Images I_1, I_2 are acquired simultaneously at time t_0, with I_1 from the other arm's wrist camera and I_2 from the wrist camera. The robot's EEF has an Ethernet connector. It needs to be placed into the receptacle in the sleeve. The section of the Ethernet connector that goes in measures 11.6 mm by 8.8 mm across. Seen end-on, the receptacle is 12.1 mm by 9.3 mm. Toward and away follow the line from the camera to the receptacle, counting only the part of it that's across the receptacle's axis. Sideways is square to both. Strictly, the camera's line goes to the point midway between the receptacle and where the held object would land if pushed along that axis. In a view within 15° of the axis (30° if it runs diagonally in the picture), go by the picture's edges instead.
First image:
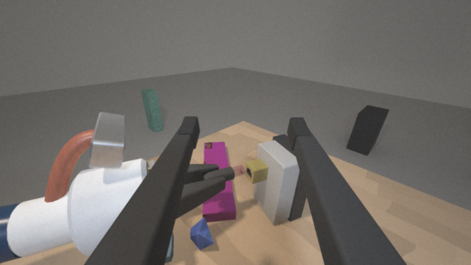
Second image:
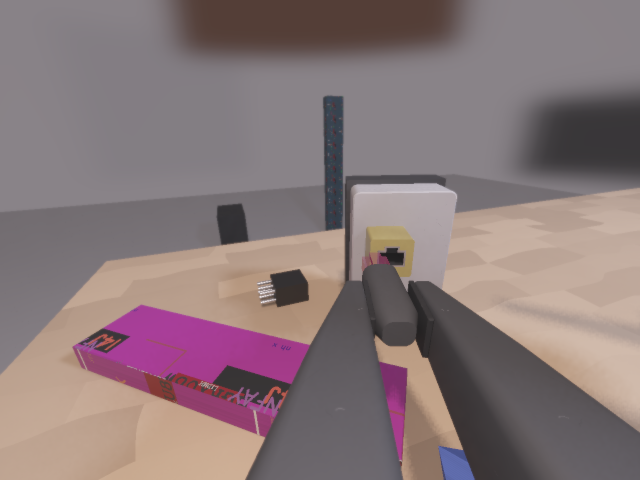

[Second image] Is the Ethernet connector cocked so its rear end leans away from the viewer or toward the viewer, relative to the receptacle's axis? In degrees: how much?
away, 1 degree
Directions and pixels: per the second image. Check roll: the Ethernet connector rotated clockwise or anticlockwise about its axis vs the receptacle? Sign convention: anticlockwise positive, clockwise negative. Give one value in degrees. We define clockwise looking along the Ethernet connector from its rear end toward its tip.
0
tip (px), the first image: [242, 169]
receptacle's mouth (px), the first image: [249, 172]
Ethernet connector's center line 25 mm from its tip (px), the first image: [224, 174]
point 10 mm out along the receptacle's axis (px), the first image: [241, 174]
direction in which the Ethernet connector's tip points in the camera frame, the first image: [0.90, -0.19, 0.39]
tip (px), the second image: [373, 262]
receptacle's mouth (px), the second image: [391, 258]
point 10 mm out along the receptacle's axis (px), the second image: [395, 268]
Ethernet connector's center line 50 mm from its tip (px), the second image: [398, 333]
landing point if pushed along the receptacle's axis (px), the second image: [372, 258]
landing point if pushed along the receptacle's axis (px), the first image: [245, 168]
